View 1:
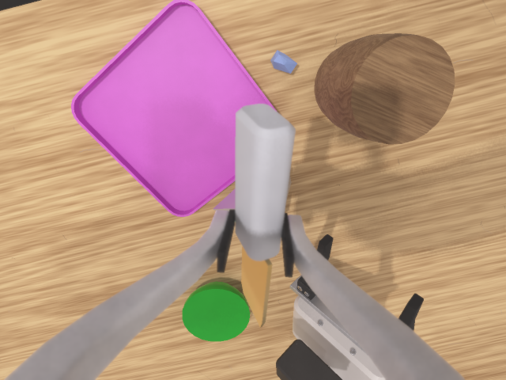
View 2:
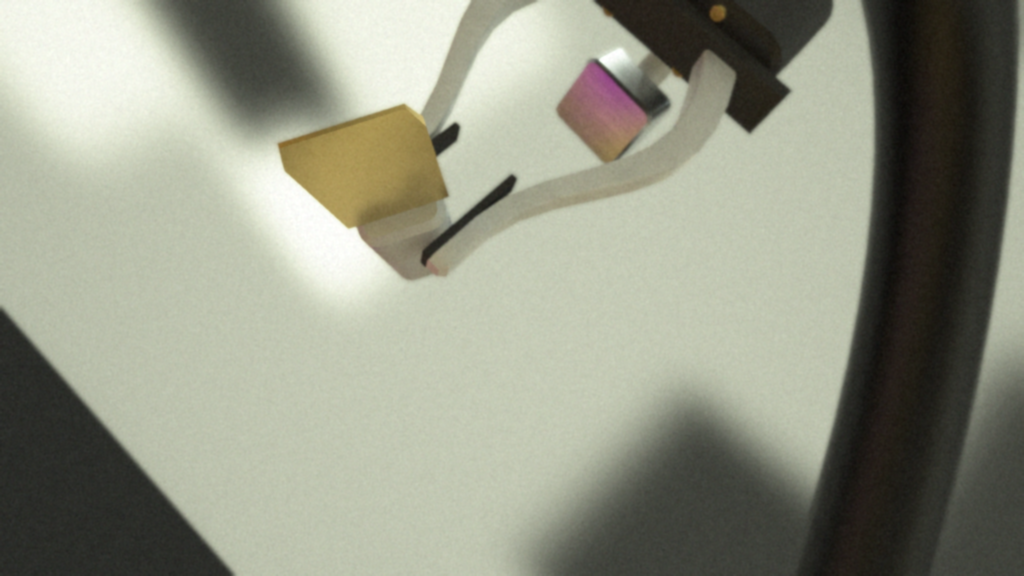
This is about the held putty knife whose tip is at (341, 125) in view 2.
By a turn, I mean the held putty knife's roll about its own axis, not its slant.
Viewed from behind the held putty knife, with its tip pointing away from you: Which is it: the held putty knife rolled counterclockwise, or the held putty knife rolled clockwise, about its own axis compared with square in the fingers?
counterclockwise

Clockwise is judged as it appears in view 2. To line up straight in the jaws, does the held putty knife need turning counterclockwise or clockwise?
counterclockwise

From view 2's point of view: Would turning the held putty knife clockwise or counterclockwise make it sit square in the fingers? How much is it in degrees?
28 degrees counterclockwise

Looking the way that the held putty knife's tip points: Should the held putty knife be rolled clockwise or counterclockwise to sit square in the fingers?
clockwise
